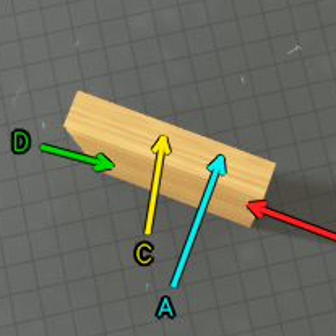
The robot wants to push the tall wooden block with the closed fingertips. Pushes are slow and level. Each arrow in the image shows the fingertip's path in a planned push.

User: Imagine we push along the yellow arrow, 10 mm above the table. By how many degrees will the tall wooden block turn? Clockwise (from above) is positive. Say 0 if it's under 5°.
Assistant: 37

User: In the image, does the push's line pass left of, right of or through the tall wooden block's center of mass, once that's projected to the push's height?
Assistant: Left of it

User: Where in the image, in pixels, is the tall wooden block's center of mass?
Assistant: (174, 167)

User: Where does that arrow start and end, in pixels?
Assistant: From (147, 232) to (163, 138)
